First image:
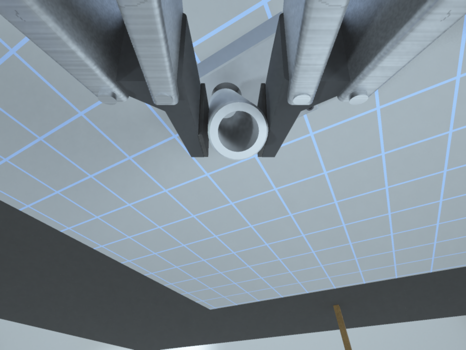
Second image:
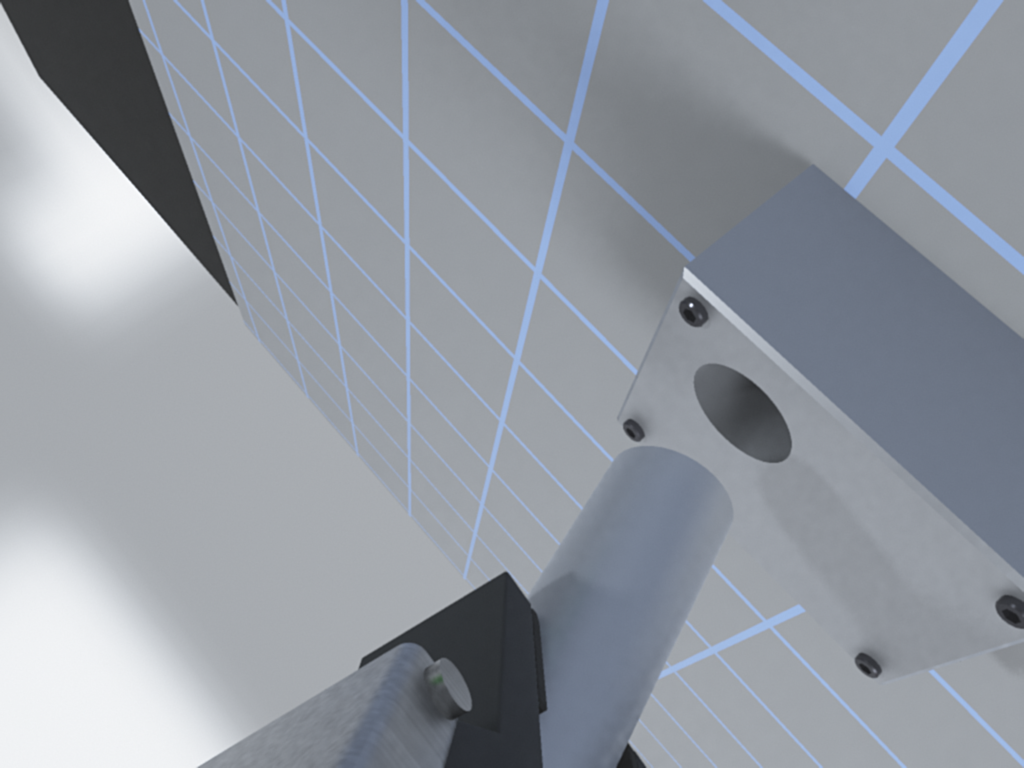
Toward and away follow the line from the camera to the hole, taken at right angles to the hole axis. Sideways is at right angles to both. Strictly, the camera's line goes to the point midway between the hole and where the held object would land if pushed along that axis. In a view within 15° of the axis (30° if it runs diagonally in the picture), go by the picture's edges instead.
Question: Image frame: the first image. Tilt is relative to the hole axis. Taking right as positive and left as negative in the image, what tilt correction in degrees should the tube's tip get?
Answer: 4°
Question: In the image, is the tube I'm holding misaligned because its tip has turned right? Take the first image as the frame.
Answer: No
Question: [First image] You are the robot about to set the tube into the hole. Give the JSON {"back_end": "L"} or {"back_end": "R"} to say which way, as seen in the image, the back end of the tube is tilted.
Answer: {"back_end": "R"}
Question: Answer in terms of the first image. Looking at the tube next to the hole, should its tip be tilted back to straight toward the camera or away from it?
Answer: Its tip should be tilted back toward the camera.
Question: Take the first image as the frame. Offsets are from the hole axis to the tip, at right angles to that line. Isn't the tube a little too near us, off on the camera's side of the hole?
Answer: Yes
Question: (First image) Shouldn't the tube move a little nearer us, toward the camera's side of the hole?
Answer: No
